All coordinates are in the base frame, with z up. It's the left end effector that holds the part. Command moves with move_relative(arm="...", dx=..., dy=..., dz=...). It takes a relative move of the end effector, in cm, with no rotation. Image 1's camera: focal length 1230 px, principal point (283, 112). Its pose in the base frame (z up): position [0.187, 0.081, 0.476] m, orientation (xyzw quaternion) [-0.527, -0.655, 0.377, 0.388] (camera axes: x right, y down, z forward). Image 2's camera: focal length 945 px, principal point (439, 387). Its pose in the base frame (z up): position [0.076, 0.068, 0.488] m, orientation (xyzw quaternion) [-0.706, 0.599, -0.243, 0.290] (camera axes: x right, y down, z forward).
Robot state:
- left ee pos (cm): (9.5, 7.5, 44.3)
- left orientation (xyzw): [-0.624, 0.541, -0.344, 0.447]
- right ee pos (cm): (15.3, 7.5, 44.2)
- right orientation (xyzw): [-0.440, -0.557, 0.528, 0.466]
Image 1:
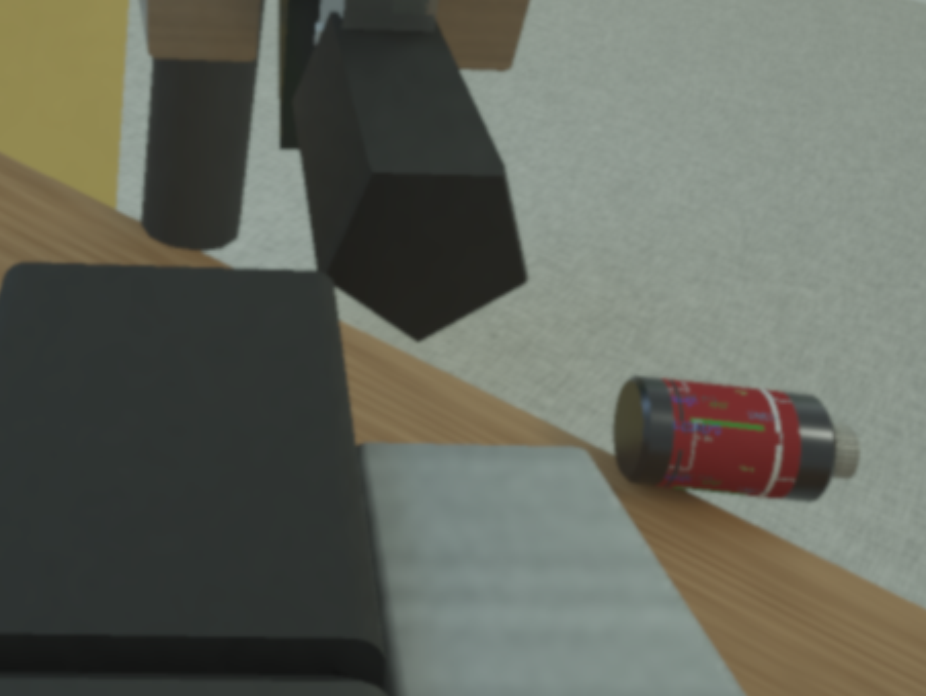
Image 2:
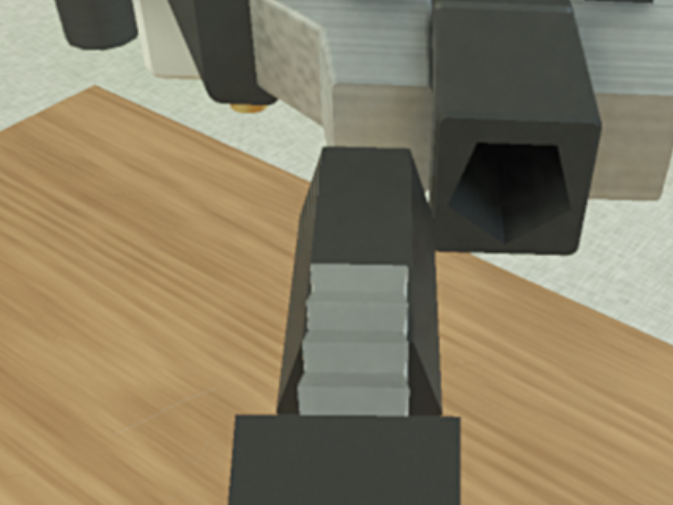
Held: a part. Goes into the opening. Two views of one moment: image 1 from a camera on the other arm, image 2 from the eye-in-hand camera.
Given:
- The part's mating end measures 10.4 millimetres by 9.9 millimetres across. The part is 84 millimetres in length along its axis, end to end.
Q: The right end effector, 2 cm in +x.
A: move_relative(arm="right", dx=2.0, dy=0.0, dz=0.0)

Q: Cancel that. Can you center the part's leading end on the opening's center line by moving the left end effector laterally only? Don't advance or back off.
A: move_relative(arm="left", dx=0.2, dy=-1.2, dz=-0.4)
